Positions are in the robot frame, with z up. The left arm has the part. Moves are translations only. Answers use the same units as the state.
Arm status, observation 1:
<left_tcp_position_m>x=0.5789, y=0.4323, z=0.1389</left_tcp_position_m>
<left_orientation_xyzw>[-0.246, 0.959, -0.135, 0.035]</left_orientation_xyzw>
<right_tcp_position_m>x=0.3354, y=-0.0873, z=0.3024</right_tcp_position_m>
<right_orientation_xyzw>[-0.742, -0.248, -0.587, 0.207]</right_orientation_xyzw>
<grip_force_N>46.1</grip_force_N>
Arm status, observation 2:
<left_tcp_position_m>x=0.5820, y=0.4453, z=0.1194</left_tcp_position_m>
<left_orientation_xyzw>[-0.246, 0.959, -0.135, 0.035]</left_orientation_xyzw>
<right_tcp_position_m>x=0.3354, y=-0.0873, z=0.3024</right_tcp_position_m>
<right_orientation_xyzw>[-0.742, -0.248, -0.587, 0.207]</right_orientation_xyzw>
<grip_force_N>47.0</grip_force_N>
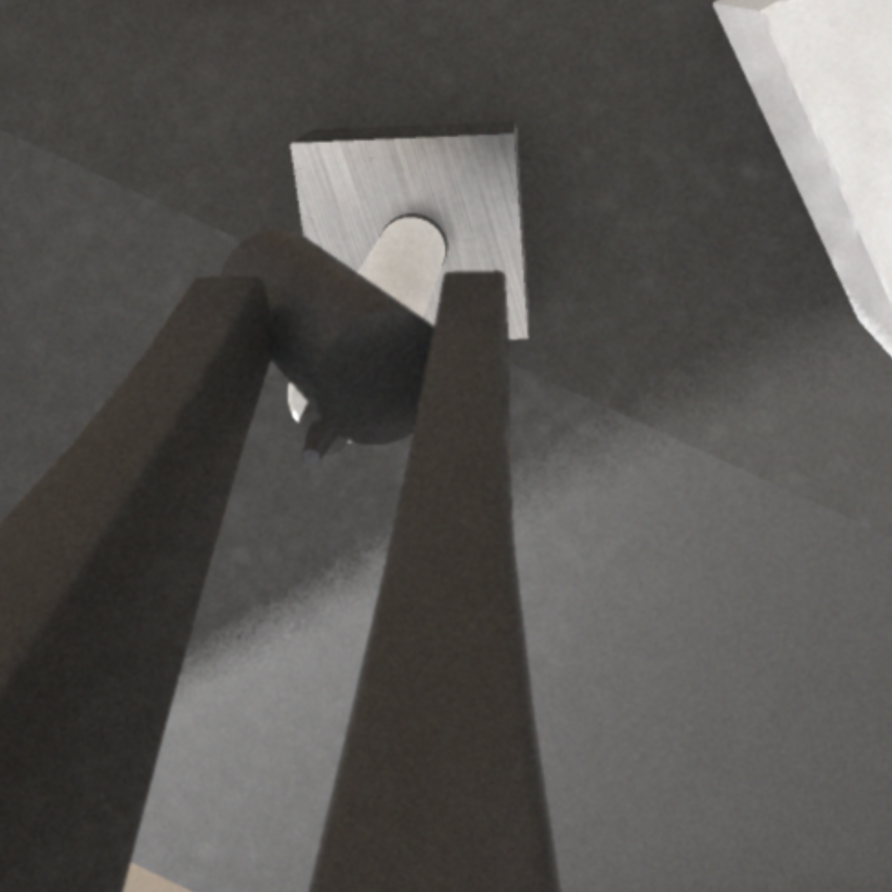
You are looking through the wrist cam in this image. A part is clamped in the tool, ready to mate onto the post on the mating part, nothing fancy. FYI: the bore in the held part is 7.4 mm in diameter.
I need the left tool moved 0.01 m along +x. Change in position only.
x=0.0100, y=0.0000, z=0.0000

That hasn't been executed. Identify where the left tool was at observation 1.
x=0.5789, y=0.4323, z=0.1389
